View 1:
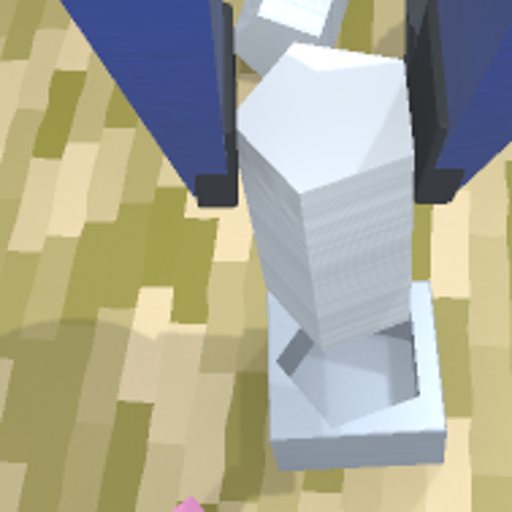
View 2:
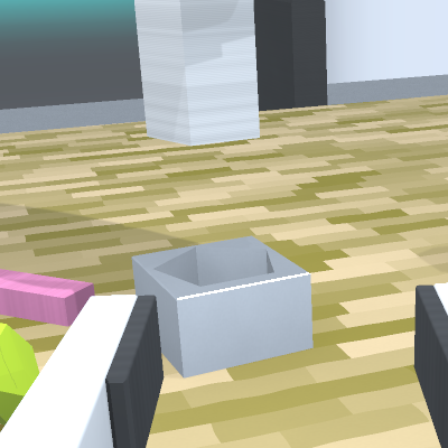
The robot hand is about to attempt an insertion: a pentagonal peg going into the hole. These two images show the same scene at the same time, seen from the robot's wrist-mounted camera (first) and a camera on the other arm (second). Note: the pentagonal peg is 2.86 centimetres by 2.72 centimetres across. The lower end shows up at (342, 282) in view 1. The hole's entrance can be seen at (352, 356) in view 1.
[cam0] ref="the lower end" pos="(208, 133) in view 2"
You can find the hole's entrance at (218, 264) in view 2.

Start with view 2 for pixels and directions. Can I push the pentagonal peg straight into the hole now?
Yes. It's lined up and straight, so slide it straight in.
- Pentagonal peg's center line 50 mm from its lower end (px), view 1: (328, 123)
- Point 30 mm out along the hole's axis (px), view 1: (346, 292)
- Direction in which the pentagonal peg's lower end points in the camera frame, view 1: [0.11, 0.53, 0.84]
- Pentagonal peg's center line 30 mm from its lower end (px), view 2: (199, 6)
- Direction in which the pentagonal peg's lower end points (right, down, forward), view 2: [0.02, 0.92, 0.39]
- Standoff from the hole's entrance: 34.3 mm
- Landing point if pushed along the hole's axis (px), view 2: (217, 263)
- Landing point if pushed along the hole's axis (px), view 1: (350, 356)
